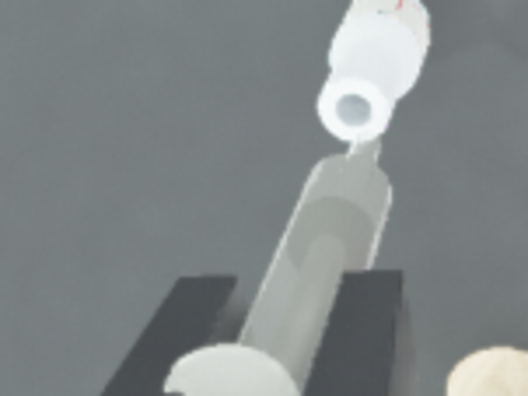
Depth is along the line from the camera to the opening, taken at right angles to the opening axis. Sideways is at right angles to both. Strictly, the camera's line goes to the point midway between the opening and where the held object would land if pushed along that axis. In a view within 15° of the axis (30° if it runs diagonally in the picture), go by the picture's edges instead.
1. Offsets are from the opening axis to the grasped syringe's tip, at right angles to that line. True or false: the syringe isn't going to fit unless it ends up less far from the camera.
True
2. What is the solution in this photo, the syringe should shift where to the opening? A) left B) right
A
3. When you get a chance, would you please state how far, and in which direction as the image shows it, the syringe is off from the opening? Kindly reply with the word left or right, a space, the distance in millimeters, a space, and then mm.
right 4 mm
